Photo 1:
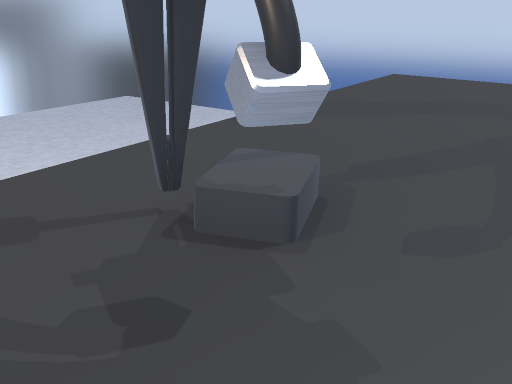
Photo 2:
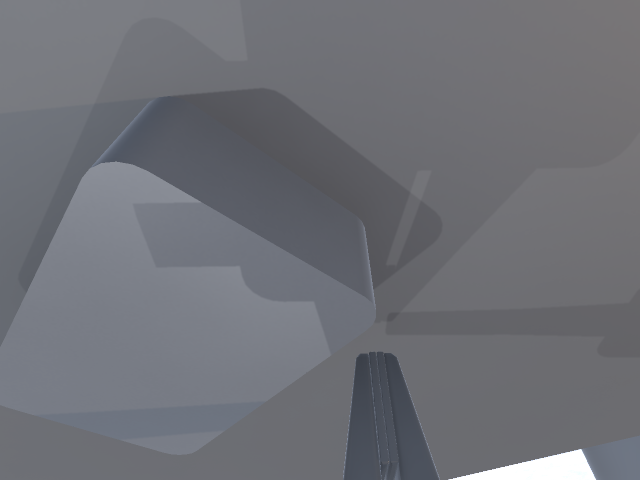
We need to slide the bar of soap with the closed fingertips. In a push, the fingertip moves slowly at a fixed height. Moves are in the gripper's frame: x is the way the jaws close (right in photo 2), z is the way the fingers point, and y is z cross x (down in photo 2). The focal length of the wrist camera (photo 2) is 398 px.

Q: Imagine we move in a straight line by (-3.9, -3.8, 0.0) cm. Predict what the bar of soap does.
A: It slides, and turns counterclockwise by about 30° (seen from above).

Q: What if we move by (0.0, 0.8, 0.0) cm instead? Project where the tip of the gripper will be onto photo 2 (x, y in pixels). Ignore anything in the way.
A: (373, 377)

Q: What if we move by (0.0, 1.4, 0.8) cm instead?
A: (369, 365)
